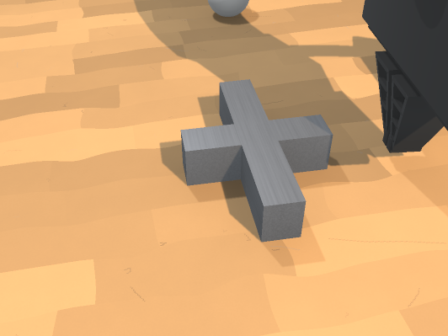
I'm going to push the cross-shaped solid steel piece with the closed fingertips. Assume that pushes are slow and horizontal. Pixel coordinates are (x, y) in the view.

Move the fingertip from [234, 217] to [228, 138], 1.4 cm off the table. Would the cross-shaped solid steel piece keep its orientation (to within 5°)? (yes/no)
no
